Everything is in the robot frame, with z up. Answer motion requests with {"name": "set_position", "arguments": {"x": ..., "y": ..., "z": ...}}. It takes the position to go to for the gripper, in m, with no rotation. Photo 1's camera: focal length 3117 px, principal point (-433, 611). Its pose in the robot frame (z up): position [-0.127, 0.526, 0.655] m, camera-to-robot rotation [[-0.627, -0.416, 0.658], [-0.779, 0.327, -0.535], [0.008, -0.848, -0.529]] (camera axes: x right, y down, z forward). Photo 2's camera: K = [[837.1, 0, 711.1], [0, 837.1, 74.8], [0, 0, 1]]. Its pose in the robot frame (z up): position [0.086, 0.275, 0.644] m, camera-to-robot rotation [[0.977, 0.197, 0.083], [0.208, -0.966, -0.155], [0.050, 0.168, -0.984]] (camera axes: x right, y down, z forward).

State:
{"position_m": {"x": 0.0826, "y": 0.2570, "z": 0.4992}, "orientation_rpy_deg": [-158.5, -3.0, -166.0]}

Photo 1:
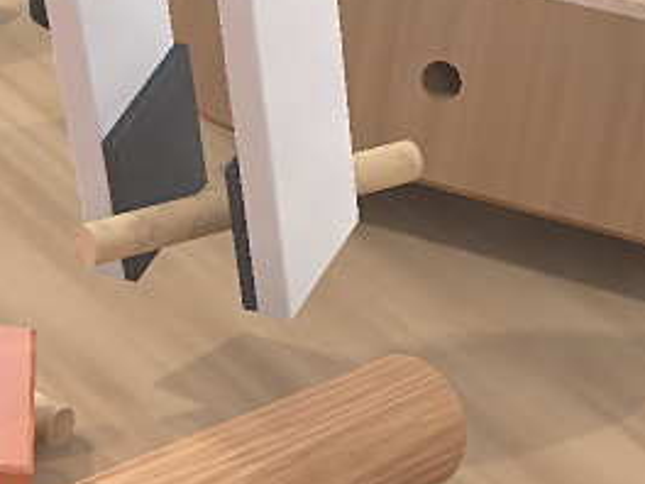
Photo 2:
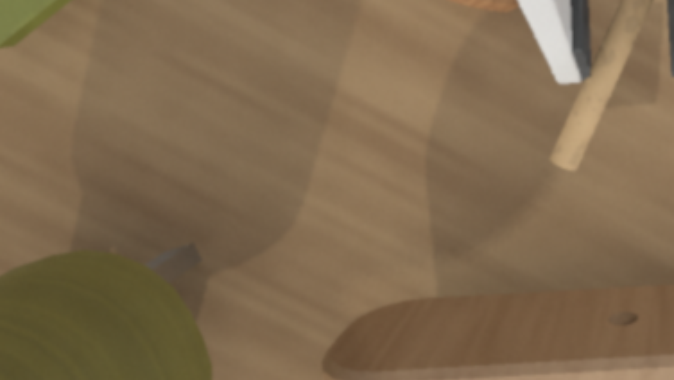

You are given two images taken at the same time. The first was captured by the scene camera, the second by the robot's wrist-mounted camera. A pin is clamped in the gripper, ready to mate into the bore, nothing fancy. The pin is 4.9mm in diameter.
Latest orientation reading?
[-158.5, -3.0, -166.0]

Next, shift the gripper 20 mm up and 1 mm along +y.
{"name": "set_position", "arguments": {"x": 0.0826, "y": 0.2580, "z": 0.5192}}

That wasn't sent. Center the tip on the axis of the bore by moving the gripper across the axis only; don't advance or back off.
{"name": "set_position", "arguments": {"x": 0.0909, "y": 0.2591, "z": 0.4976}}
